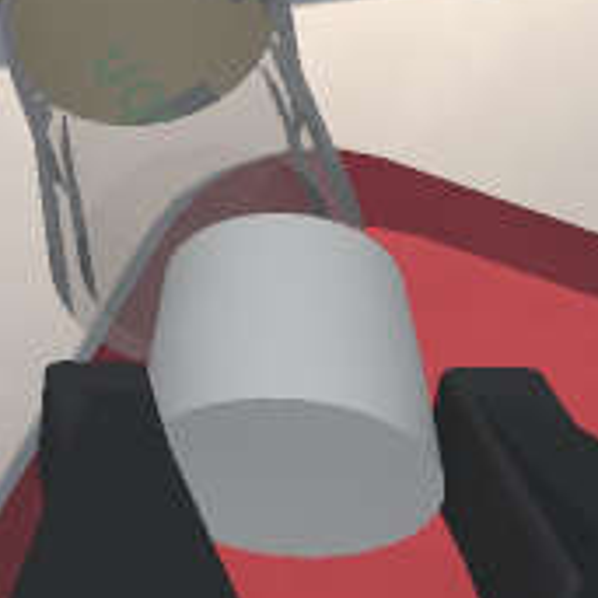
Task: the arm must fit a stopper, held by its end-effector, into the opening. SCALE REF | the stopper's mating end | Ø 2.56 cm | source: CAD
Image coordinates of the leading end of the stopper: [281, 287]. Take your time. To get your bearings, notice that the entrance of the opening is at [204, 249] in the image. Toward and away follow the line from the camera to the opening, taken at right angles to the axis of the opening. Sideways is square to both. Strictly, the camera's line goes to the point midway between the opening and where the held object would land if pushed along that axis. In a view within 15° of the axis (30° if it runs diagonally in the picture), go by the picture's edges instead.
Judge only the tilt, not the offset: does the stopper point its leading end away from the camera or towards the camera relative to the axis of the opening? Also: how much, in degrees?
Towards, 12°
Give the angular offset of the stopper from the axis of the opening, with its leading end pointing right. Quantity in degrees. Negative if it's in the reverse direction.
13
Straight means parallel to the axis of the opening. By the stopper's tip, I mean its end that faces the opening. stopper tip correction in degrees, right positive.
-13
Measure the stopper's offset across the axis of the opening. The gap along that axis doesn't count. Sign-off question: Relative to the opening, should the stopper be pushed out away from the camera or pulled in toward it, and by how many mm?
In toward the camera, 3 mm
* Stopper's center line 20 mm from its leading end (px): [285, 459]
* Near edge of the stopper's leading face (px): [255, 214]
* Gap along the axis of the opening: 5 mm
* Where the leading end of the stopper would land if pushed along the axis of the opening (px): [271, 256]
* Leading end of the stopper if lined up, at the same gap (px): [212, 279]
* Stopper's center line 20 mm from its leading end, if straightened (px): [327, 425]
